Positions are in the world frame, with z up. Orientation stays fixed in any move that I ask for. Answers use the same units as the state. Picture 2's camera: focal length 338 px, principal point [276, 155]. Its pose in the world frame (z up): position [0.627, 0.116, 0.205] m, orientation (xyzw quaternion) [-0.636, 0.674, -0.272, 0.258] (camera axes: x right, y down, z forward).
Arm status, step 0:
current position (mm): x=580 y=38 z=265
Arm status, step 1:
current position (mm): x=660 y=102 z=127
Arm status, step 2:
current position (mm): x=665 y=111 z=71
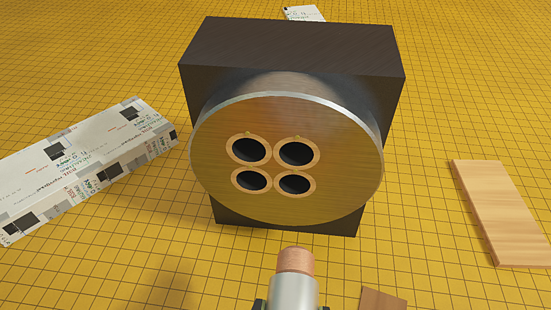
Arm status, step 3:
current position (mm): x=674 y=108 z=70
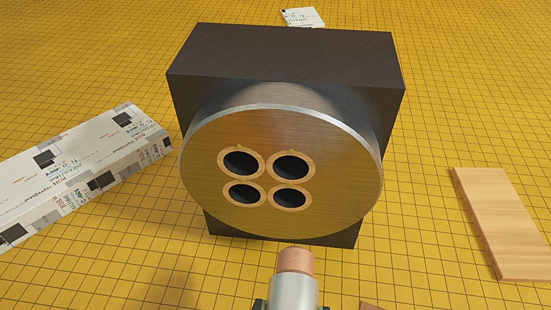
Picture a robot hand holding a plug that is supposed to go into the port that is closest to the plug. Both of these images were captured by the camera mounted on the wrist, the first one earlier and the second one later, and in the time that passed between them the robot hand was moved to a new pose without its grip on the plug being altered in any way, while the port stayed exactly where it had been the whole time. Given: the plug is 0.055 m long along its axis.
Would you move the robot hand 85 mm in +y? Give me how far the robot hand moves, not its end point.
x=0 y=85 z=0
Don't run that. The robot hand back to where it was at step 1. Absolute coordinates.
x=660 y=102 z=127
